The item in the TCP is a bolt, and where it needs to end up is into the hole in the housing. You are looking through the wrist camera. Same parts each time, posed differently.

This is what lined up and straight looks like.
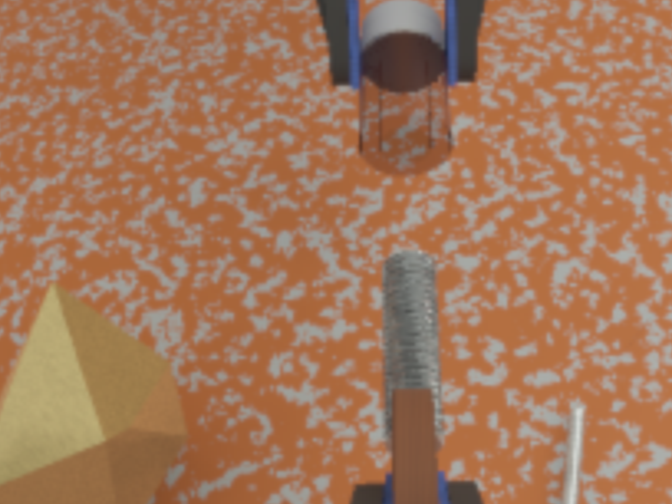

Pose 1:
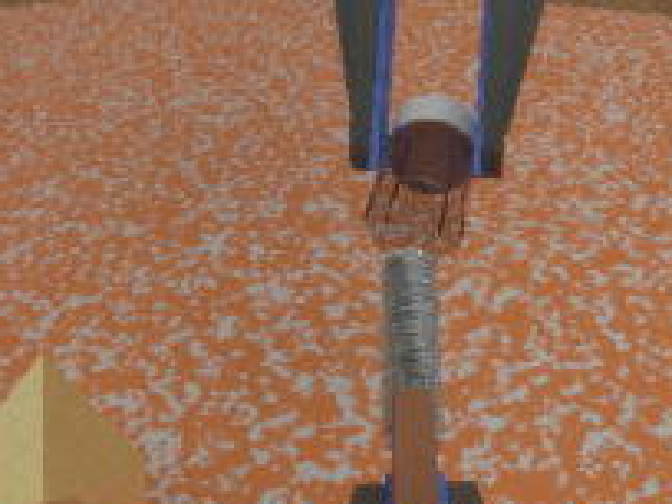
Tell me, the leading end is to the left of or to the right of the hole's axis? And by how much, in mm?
right, 0.6 mm

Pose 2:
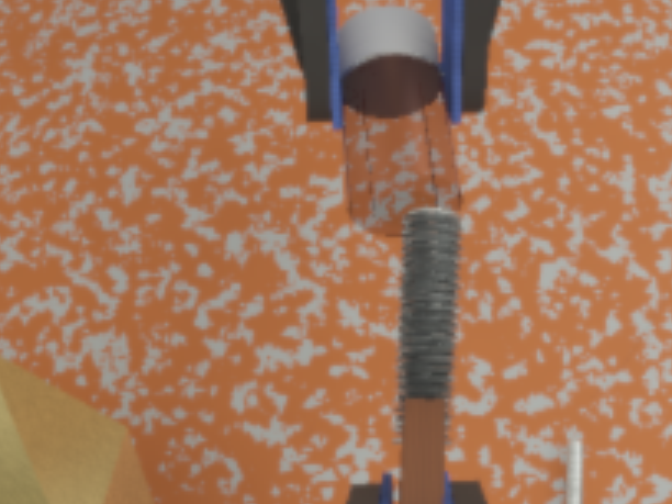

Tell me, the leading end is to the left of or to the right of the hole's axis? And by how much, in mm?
right, 3.5 mm

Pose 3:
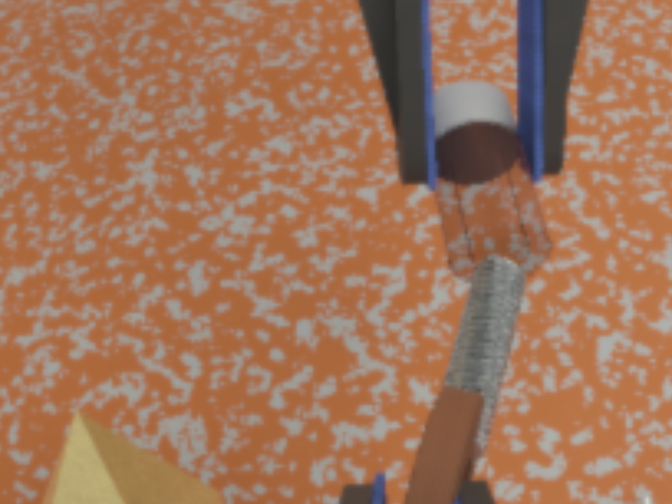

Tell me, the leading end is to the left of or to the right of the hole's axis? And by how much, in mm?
left, 0.6 mm

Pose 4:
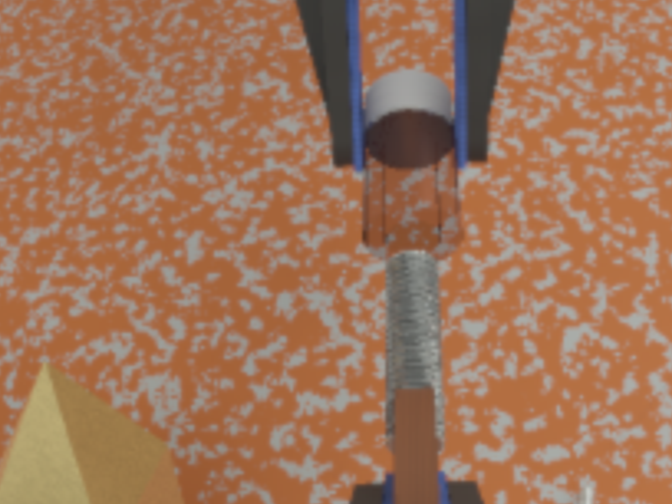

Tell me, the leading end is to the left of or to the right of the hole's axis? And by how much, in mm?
left, 0.3 mm

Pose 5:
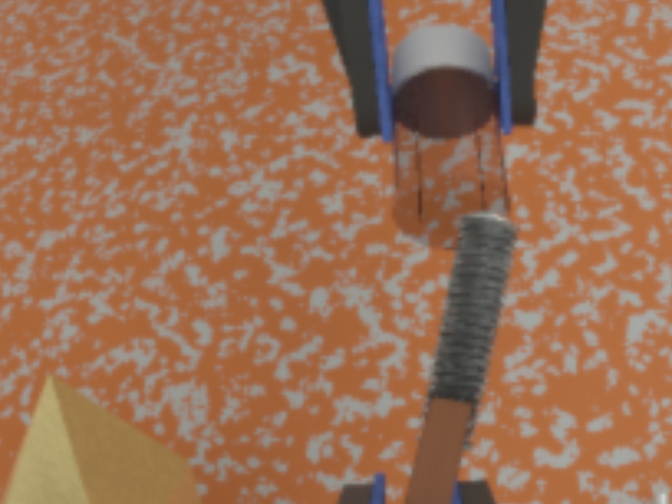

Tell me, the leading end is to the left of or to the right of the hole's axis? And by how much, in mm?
right, 4.8 mm
